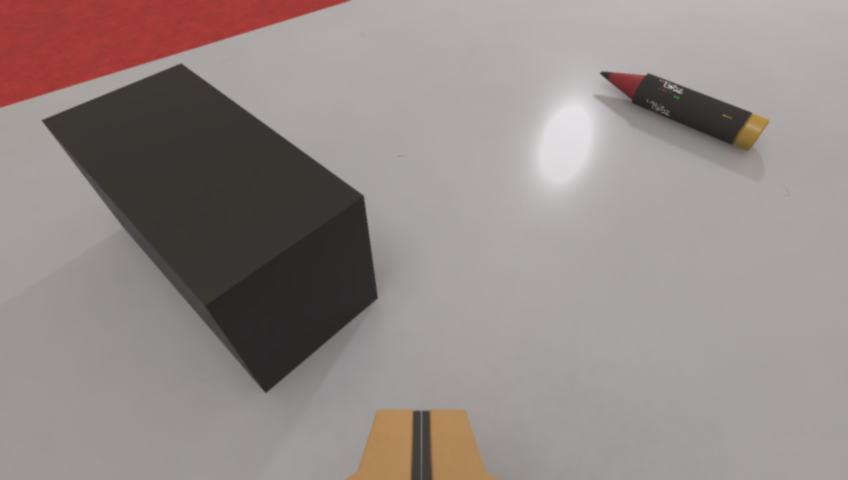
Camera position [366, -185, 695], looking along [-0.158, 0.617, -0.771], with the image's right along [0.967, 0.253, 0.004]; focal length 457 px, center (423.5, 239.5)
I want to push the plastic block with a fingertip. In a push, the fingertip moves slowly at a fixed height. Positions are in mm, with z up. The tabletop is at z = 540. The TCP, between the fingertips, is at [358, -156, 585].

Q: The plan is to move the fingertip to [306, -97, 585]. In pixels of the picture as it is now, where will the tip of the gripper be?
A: [311, 218]

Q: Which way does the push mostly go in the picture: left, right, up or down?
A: up

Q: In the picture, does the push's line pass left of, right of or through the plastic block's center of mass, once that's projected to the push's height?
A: Right of it

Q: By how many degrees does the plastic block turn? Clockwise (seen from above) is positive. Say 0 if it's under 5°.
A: -9
